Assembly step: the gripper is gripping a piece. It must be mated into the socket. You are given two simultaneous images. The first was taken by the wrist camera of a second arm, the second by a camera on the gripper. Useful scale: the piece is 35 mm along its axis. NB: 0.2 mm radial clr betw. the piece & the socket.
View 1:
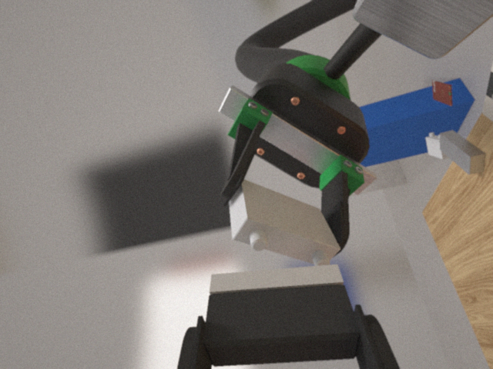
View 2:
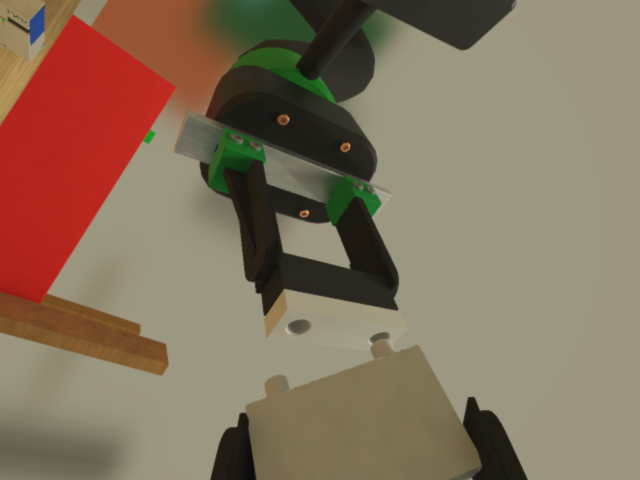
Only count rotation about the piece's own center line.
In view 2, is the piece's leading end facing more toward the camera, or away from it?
Away
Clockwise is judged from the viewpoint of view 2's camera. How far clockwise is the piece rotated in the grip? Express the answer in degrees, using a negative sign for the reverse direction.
2
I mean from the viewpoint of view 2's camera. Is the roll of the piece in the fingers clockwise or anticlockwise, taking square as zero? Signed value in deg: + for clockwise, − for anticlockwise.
2
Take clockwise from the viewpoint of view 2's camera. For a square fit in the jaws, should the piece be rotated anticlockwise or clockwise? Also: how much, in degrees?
2° anticlockwise
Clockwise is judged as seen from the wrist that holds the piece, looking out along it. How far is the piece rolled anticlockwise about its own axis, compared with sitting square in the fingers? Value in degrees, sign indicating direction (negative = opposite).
-2
